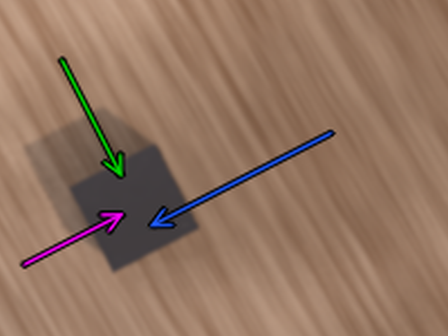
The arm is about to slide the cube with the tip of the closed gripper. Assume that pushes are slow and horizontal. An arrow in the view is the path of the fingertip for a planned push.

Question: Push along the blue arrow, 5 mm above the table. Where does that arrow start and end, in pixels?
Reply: From [331, 133] to [152, 225]

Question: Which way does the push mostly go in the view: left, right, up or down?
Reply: left

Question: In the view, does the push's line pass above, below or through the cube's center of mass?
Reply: Below it

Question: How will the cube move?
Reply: It slides, and turns clockwise by about 35° (seen from above).
